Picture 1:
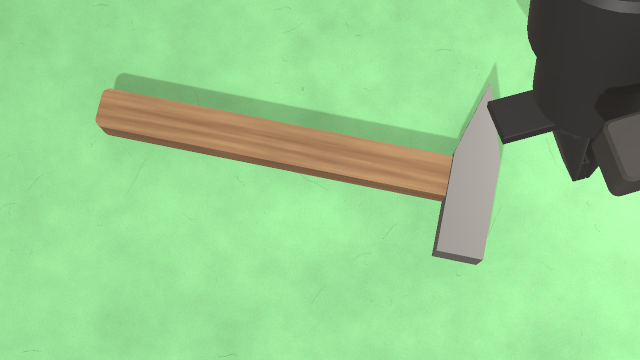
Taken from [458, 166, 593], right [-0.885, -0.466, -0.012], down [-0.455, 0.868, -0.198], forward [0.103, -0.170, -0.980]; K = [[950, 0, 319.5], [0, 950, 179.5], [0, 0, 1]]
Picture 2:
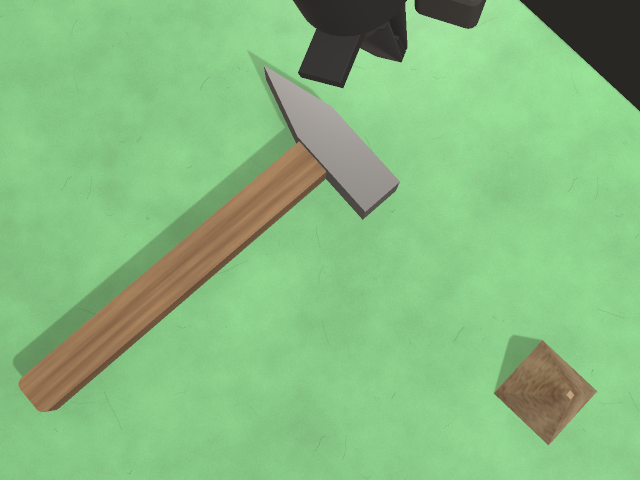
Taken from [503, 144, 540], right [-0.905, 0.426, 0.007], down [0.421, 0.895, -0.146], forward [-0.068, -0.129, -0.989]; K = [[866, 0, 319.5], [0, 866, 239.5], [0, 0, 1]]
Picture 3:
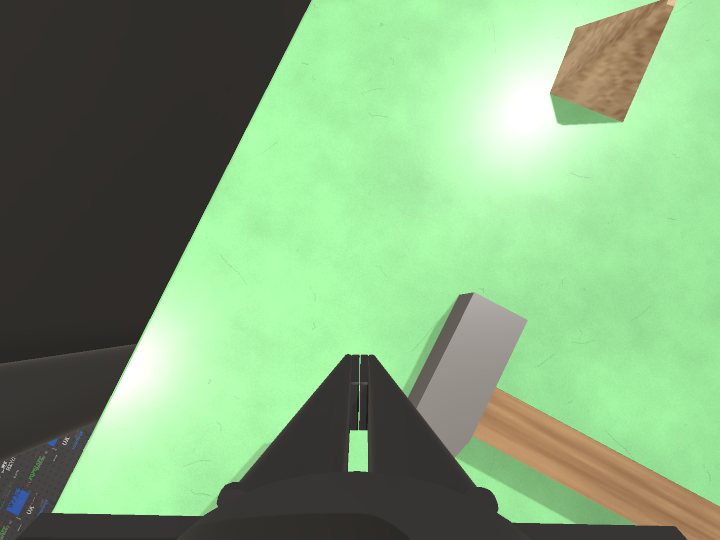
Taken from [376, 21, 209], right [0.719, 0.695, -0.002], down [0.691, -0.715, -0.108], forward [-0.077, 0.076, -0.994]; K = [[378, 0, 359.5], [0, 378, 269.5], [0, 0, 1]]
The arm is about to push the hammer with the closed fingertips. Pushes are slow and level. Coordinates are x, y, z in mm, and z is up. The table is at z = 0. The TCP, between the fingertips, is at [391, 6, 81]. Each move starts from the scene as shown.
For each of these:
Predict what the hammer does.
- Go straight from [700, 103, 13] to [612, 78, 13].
It slides along with almost no turn.
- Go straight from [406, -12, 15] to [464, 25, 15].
It slides, and turns counterclockwise by about 40° (seen from above).
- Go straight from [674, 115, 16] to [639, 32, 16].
It slides, and turns clockwise by about 15° (seen from above).
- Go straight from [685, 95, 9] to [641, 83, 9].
It slides along with almost no turn.
